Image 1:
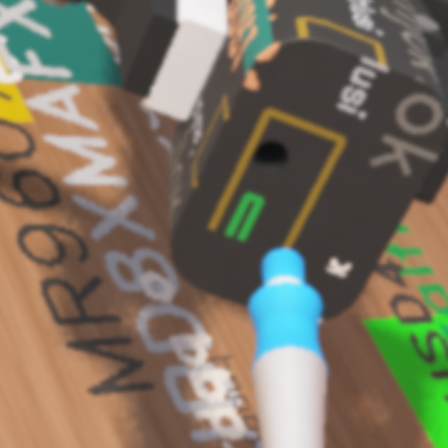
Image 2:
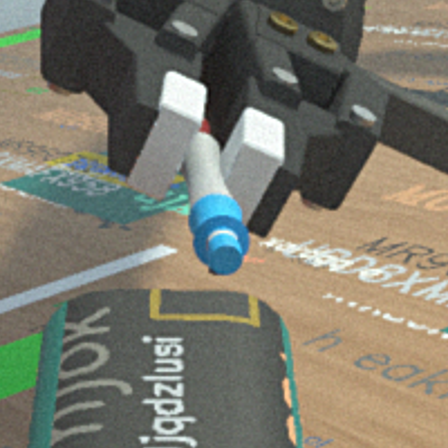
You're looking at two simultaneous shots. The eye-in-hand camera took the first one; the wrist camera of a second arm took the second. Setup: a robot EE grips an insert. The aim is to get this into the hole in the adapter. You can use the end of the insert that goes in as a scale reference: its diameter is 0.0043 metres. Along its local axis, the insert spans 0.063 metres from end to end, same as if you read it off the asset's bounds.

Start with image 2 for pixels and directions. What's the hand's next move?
Tilt the insert's tail end 4° right and 9° towards the camera, pivoting on its tip. Shift the insert 1.8 mm left and 2.8 mm away from the camera. Then guide it straight in.
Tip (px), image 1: x=282, y=263
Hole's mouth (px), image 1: x=270, y=156
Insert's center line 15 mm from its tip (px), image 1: x=288, y=364
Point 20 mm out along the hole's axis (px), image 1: x=279, y=240
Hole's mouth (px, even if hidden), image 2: x=221, y=418
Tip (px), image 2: x=226, y=260
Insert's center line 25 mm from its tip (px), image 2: x=209, y=200
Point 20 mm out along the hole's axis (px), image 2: x=216, y=322
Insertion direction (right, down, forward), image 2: [-0.01, 0.58, -0.81]
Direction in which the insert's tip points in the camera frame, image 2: [0.05, 0.43, -0.90]
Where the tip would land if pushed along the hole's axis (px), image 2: x=235, y=397
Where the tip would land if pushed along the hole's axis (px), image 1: x=269, y=133
